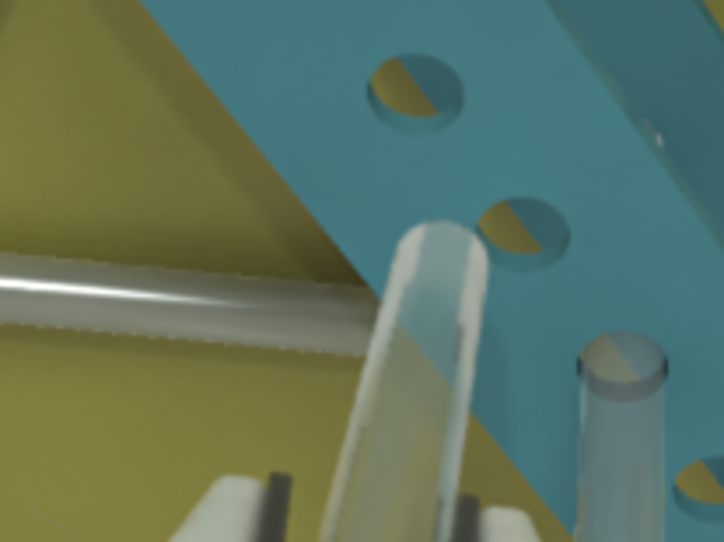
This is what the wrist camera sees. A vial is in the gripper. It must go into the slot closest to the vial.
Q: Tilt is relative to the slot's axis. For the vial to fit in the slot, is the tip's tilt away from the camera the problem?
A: Yes

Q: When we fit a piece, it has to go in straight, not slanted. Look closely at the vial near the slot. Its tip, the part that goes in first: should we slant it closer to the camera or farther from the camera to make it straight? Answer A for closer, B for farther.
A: A

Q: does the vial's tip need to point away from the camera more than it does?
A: no

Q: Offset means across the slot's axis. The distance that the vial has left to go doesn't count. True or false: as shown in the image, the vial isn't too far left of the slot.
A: True

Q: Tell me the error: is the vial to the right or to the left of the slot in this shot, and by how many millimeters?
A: To the right, 4.3 millimeters

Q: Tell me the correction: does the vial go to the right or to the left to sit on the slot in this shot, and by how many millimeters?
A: To the left, 4.3 millimeters
